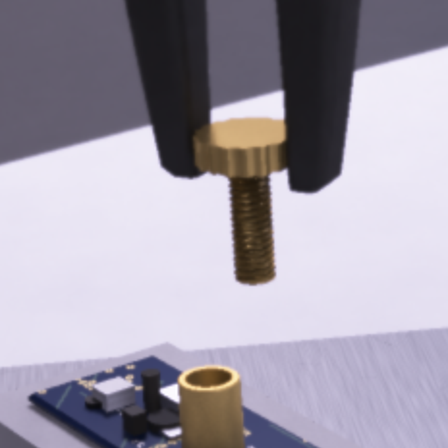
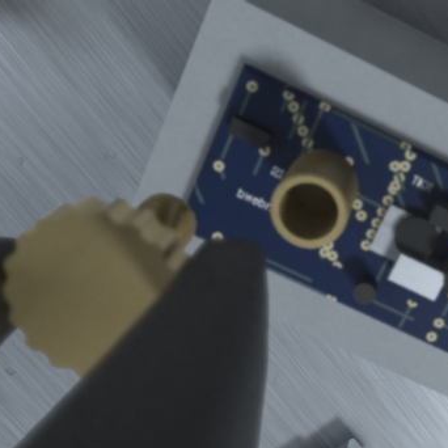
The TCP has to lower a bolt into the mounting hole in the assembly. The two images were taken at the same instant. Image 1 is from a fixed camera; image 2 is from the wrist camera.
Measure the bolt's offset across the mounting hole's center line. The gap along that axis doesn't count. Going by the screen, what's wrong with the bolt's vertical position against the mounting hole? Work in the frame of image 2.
It's high

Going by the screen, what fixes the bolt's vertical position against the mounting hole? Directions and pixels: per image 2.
Bring it lower

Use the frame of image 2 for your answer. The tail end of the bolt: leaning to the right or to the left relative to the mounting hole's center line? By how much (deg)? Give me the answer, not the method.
0 degrees

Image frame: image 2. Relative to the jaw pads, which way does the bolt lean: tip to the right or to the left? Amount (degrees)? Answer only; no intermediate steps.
0 degrees

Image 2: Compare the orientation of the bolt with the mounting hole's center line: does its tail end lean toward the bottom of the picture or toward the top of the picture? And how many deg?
0 degrees

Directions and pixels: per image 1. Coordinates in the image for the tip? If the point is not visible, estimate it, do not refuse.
[255, 278]

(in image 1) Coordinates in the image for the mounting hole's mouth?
[208, 377]

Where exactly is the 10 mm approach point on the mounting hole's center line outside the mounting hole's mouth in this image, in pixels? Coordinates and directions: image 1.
[205, 329]

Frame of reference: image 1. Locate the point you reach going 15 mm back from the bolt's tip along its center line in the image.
[250, 200]

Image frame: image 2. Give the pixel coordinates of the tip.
[167, 221]

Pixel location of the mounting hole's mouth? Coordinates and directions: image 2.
[308, 211]

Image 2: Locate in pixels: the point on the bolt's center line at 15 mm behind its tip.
[131, 258]

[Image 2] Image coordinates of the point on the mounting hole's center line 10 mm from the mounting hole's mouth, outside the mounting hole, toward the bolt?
[298, 230]

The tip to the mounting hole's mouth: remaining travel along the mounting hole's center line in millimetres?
24.5 mm

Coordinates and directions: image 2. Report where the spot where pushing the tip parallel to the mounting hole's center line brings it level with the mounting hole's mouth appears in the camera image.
[211, 175]

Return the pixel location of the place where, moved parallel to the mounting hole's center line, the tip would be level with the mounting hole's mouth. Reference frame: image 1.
[262, 401]
